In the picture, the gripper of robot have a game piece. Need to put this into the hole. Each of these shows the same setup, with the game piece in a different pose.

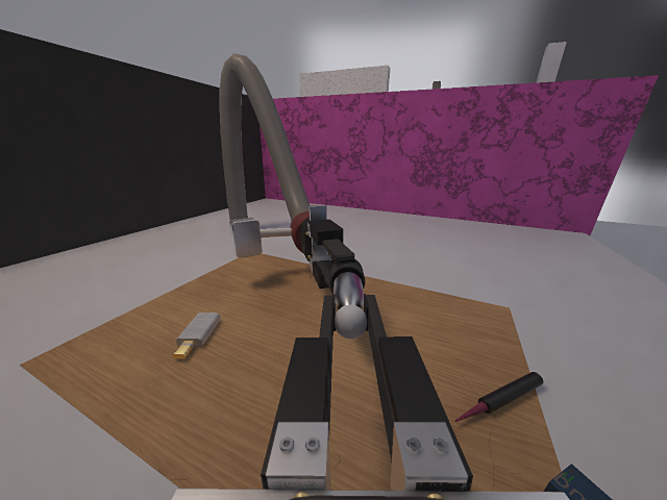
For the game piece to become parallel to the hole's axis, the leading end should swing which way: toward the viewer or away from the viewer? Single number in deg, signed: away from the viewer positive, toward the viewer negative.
0.0
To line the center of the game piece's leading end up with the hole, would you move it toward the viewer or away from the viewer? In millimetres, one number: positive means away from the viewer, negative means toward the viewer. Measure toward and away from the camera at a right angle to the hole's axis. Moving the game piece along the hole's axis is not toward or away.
0.0
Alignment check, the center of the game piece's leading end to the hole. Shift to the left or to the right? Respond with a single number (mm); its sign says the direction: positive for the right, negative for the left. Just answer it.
0.0
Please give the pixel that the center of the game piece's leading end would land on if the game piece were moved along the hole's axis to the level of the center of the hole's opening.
(347, 282)
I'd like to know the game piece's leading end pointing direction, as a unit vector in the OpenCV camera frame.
[0.03, -0.31, 0.95]

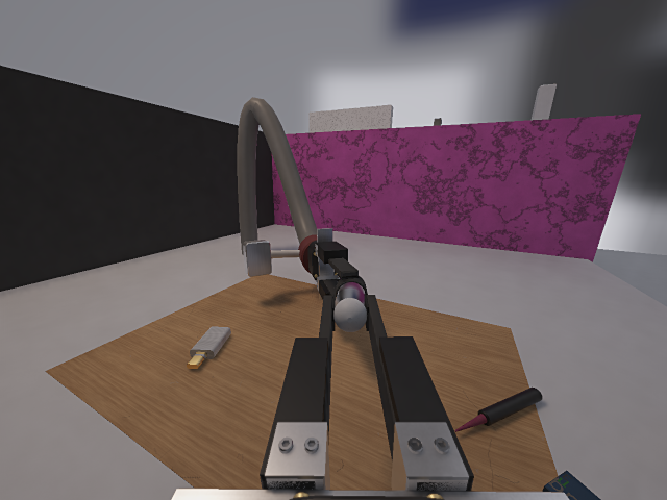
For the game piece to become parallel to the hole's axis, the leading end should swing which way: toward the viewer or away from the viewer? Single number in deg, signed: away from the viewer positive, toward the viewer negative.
-9.1
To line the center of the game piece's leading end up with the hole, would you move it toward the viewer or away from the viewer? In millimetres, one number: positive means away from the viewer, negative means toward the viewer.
9.1
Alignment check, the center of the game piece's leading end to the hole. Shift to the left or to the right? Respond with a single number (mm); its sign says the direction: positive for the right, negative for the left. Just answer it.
0.2
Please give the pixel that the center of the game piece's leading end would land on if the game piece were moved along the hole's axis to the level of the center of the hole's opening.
(350, 287)
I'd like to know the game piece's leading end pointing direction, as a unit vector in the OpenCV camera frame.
[0.09, -0.05, 0.99]

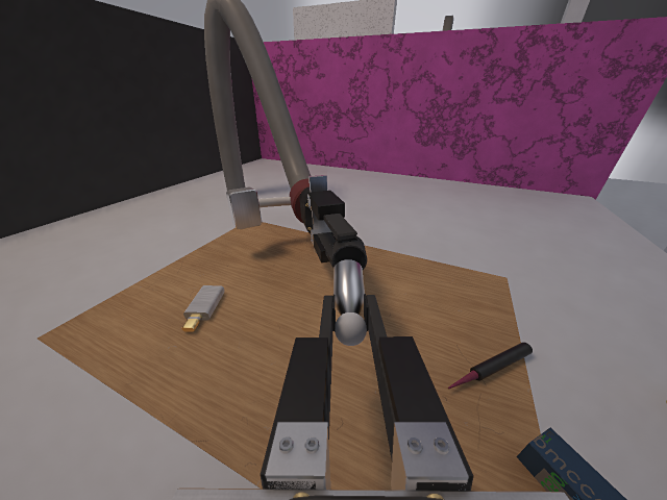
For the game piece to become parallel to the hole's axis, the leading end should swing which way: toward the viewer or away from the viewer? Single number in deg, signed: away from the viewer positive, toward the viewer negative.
13.1
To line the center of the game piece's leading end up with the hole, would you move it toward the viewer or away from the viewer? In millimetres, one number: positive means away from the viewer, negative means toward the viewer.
-1.0
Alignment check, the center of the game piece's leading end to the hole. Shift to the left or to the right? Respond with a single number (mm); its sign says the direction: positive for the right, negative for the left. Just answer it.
2.2
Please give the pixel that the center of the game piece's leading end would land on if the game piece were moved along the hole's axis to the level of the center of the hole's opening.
(347, 262)
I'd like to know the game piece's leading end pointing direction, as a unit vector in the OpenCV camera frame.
[0.01, -0.65, 0.76]
